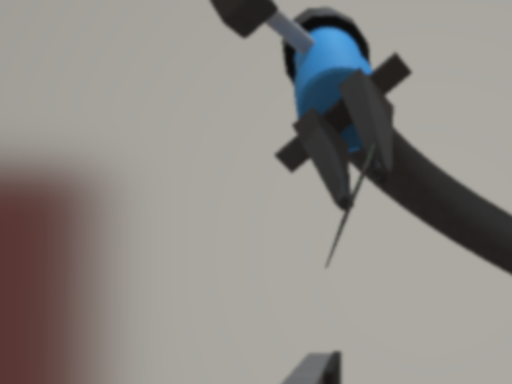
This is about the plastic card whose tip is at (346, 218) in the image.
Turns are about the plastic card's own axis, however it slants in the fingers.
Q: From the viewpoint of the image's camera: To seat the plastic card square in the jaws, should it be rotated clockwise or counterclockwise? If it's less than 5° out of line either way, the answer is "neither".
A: clockwise
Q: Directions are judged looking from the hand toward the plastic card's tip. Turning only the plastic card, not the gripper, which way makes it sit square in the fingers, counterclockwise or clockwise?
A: counterclockwise
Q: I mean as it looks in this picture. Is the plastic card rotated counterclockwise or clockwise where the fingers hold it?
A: counterclockwise
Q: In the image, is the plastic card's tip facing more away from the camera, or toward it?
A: toward
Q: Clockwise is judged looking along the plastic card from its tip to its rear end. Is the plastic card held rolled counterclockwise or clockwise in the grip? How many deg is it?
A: 28° counterclockwise
